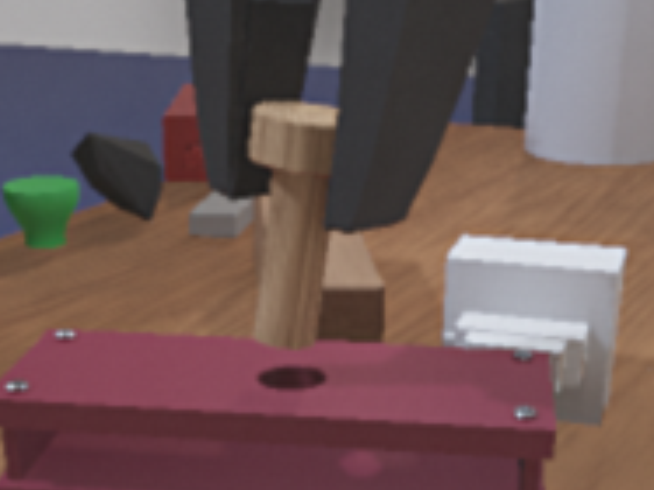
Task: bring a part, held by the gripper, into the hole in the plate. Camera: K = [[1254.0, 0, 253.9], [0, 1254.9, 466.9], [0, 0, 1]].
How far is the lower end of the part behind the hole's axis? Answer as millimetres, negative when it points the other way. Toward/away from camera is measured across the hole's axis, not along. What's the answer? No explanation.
1.2
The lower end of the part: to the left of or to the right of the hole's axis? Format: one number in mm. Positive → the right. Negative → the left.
-1.4
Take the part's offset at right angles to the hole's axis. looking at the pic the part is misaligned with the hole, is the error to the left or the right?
to the left
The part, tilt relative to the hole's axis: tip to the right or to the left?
Left
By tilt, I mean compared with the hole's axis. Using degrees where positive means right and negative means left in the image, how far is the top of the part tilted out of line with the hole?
7°
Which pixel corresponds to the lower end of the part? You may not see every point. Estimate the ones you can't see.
(284, 338)
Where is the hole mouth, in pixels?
(291, 377)
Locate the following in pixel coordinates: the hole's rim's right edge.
(325, 377)
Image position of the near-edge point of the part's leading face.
(284, 348)
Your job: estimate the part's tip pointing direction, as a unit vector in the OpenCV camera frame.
[-0.11, 0.90, 0.42]
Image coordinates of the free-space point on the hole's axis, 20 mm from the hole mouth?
(291, 281)
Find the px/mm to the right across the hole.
5.0
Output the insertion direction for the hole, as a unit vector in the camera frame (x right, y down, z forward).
[0.01, 0.90, 0.43]
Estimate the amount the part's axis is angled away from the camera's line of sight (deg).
71°
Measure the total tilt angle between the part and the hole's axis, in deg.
7°
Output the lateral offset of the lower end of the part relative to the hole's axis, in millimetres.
1.8 mm
